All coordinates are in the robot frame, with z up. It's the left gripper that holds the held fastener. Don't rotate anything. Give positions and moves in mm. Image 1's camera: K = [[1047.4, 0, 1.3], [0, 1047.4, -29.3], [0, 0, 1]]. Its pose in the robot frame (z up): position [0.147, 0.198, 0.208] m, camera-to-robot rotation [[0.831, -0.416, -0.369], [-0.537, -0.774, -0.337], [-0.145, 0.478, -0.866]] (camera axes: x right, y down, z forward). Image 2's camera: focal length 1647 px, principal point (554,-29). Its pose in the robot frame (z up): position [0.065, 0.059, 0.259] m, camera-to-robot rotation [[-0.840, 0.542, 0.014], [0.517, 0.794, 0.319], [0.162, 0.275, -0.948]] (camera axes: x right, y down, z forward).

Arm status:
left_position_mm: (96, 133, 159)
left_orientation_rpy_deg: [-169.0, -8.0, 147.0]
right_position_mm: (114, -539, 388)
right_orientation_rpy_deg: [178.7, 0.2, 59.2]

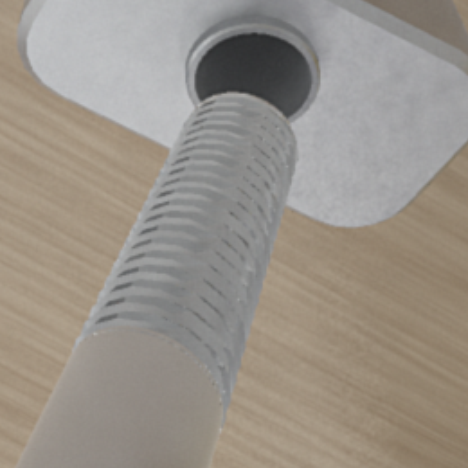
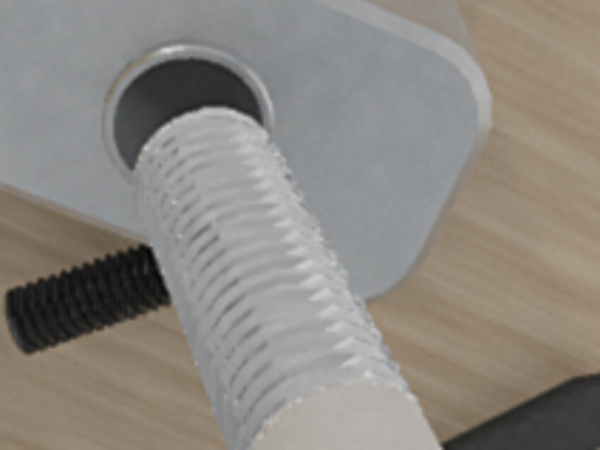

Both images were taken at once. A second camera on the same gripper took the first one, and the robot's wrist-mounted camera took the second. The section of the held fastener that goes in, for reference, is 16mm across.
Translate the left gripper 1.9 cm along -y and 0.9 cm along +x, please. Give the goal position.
(105, 114, 159)
